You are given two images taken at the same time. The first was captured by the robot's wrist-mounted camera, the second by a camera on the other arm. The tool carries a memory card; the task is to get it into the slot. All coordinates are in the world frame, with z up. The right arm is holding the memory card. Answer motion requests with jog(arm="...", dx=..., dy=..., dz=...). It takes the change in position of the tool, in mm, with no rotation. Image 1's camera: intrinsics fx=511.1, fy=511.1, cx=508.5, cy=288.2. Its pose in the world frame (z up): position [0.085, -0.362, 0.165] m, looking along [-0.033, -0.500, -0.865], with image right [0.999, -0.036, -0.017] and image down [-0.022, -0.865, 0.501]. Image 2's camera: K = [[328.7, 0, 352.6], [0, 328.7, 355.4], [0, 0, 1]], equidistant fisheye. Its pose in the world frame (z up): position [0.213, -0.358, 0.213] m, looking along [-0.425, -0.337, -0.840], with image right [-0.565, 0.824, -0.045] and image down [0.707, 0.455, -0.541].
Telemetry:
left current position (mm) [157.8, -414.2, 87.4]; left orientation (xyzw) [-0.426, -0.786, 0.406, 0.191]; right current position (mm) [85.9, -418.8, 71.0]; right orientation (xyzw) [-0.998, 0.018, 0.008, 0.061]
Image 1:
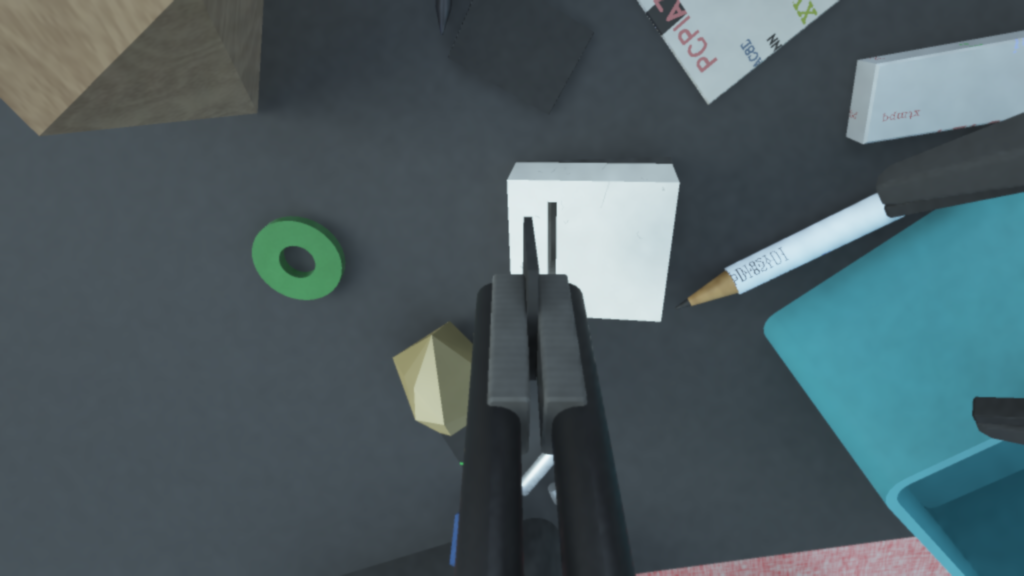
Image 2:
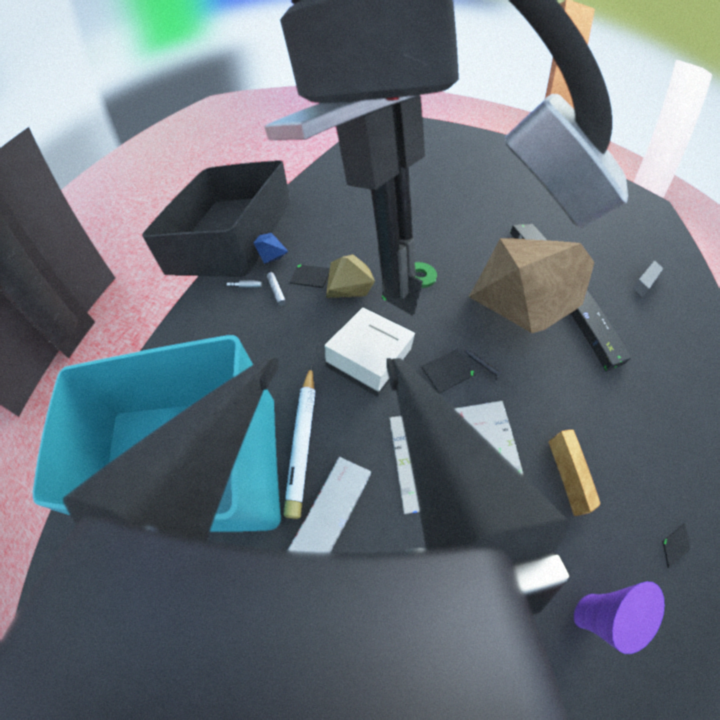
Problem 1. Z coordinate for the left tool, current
87.4 mm
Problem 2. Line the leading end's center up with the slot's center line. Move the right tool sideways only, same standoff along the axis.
jog(arm="right", dx=4.0, dy=-5.5, dz=0.6)
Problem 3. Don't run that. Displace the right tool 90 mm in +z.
jog(arm="right", dx=0.0, dy=0.0, dz=90.0)
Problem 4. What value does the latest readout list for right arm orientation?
[-0.998, 0.018, 0.008, 0.061]
